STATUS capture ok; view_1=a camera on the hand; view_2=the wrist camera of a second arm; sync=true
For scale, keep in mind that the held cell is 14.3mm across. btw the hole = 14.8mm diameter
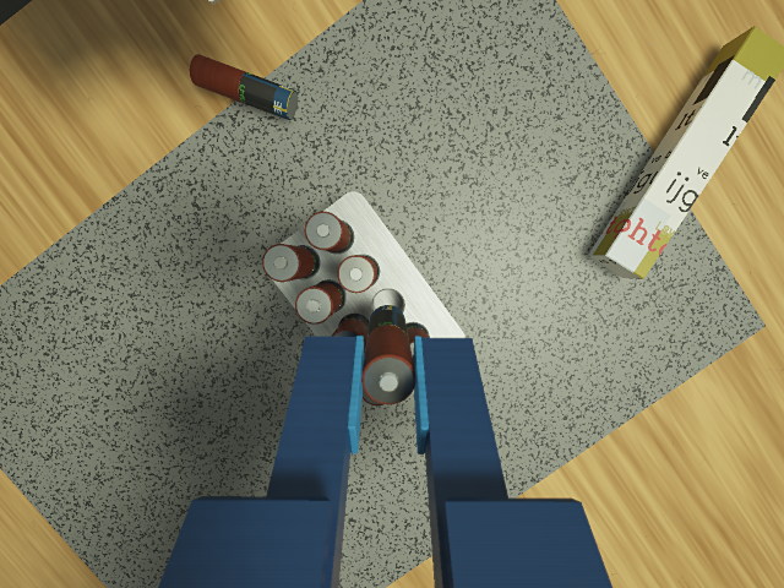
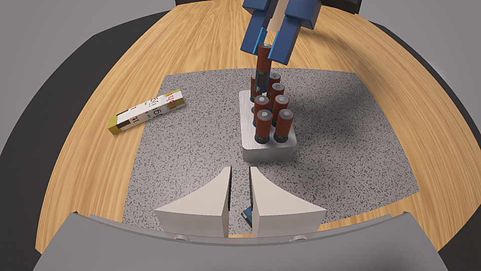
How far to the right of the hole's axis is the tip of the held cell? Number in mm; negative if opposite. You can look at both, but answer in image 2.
1.6
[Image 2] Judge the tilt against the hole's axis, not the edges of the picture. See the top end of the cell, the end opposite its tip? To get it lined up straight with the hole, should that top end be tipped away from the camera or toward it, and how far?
Toward the camera, 7 degrees.
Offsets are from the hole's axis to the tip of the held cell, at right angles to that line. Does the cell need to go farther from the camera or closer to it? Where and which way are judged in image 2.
Closer to the camera, by 2.7 mm.
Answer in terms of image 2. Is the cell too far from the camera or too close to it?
Too far from the camera, by 2.7 mm.
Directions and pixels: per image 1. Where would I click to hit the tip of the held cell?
(387, 322)
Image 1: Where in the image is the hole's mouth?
(388, 305)
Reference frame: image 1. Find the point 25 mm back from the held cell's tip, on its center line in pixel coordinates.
(388, 345)
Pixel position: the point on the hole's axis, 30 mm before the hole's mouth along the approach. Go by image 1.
(388, 314)
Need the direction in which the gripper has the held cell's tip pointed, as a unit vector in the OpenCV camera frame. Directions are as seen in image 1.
[-0.02, -0.23, 0.97]
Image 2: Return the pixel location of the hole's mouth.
(257, 110)
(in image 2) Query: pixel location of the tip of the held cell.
(260, 89)
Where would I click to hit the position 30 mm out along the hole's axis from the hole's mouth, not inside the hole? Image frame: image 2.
(259, 90)
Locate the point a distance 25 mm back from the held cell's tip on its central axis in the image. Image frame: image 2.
(263, 68)
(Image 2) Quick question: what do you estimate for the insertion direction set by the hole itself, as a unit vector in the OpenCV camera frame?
[0.02, 0.59, 0.81]
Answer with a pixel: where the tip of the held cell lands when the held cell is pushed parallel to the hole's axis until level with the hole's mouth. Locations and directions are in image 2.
(259, 108)
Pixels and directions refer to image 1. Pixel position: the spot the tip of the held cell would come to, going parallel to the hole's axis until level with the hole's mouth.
(387, 311)
